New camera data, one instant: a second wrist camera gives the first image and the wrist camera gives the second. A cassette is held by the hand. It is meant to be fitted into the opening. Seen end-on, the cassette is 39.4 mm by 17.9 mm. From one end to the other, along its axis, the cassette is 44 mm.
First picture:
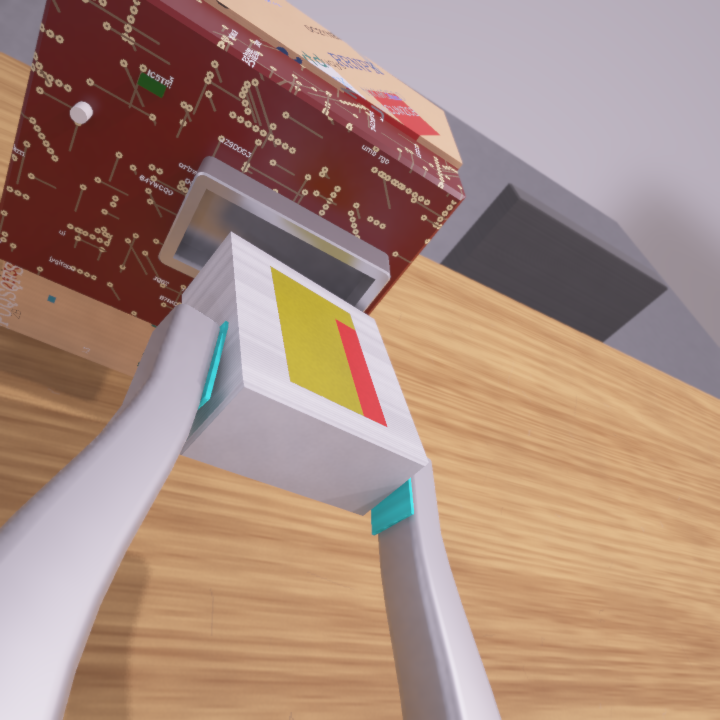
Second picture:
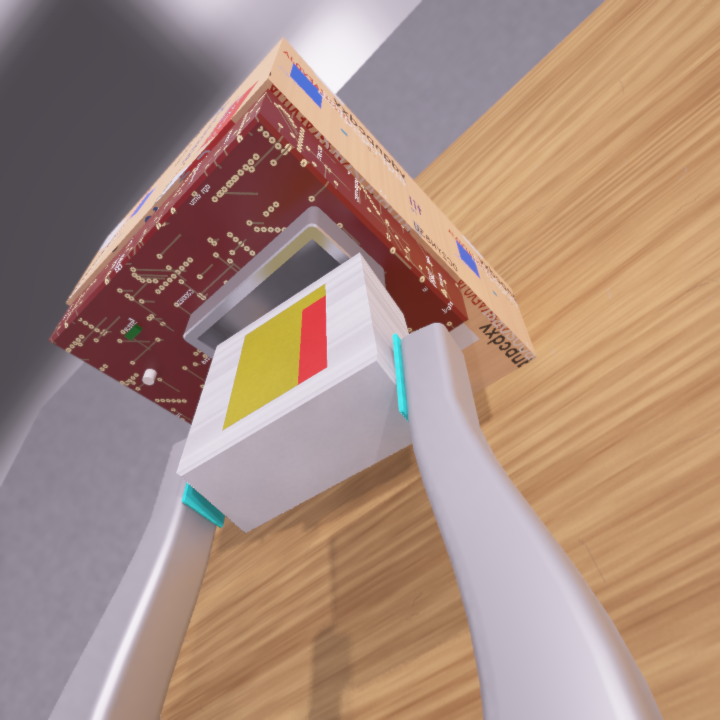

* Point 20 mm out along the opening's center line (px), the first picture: (265, 325)
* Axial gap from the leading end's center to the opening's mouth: 5 mm
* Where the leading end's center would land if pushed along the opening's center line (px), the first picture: (285, 294)
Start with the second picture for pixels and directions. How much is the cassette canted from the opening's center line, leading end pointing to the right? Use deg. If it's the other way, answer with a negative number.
-1
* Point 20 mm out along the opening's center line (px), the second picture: (272, 374)
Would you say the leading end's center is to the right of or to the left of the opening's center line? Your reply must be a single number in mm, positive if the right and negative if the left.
+7
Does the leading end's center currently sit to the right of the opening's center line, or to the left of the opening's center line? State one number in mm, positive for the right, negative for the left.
+7
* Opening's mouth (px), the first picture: (275, 268)
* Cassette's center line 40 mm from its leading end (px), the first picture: (309, 444)
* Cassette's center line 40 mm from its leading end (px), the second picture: (305, 440)
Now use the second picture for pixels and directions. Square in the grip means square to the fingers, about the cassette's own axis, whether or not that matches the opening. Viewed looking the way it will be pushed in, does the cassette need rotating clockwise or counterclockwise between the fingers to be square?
clockwise
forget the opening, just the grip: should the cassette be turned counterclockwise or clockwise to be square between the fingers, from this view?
clockwise
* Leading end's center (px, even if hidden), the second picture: (309, 329)
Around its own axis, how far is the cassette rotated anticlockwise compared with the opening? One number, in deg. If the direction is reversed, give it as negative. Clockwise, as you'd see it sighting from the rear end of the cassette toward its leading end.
-10
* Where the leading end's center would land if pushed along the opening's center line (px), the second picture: (310, 316)
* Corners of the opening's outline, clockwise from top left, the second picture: (196, 338), (312, 238), (371, 291), (255, 379)
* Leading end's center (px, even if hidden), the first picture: (283, 306)
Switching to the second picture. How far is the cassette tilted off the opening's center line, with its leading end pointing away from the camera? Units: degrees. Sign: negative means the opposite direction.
+11
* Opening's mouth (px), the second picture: (280, 316)
